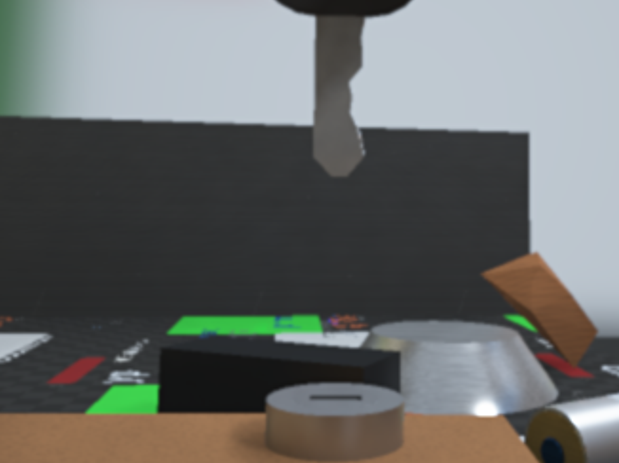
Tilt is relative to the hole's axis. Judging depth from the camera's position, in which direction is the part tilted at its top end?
Toward the camera's position
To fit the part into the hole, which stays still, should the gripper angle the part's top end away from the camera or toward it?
Angle the top end 12 degrees away from the camera.
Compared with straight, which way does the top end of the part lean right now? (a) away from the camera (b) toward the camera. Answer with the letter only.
b
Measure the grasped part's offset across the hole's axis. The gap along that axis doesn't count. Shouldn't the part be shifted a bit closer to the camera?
No
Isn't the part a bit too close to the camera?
Yes
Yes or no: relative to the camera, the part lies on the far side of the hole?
No
